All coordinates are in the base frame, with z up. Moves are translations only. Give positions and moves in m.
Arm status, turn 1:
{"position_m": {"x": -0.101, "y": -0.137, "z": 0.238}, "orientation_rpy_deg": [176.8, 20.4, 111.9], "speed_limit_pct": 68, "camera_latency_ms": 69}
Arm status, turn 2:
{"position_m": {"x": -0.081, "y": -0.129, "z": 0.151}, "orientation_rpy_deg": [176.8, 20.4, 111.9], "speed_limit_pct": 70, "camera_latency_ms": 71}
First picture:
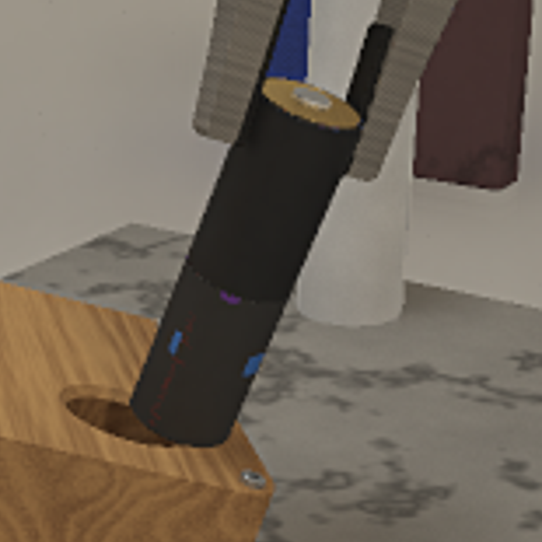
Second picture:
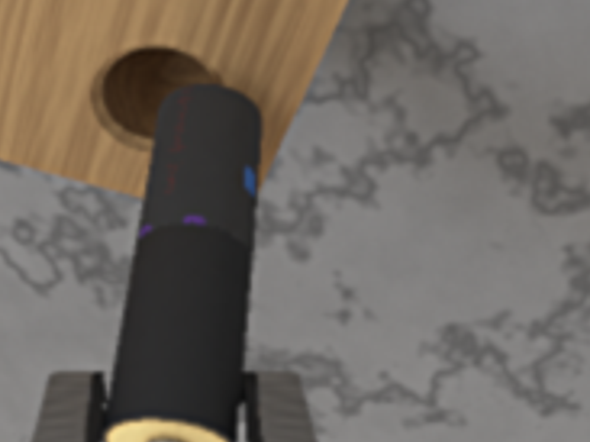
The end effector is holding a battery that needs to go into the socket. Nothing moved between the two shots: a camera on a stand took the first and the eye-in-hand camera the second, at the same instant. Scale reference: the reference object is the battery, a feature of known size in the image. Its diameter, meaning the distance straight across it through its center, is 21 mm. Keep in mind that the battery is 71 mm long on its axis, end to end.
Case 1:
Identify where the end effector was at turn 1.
{"x": -0.101, "y": -0.137, "z": 0.238}
